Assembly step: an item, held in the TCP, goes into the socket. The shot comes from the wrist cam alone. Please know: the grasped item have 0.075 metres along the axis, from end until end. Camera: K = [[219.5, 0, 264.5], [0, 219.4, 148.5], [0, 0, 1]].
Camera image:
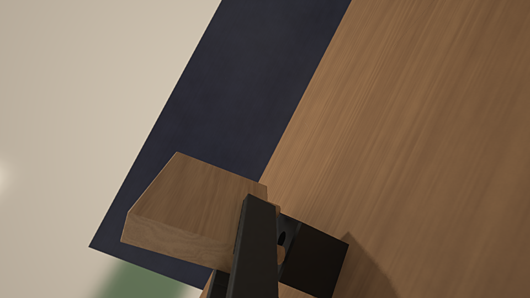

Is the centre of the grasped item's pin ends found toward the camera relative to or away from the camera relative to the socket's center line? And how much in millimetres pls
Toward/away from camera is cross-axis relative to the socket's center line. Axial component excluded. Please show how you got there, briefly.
Tip at [279, 231], socket at [273, 232]
Gap along the axis ≈ 3.3 mm
Pushed straight in, it lands at [284, 233]
Its miss has a component of 10.6 px toward the camera
Scale that way ≈ 0.6 px/mm
Offset = 10.6 / 0.6 = 17.7 mm
Answer: toward, 17.7 mm

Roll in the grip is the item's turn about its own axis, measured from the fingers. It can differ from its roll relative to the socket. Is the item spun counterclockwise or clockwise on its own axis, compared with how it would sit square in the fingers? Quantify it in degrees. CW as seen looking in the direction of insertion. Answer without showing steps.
clockwise, 1°

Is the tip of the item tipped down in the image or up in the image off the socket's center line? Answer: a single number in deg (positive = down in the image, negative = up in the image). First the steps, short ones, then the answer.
Tip at [279, 231]
50 mm back along its center line: [198, 203]
If it were straight, that would be at [202, 196]
The difference has a component of 8.2 px down in the image
At about 1.9 px/mm, that's 8.2 / 1.9 = 4.3 mm
Its rear end leans asin(4.3 / 50) = 5° that way, so its tip points up in the image
Answer: -5

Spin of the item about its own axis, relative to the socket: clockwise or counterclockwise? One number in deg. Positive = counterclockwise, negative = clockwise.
-36
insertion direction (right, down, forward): [0.87, 0.46, 0.17]
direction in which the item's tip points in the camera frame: [0.91, 0.38, 0.19]
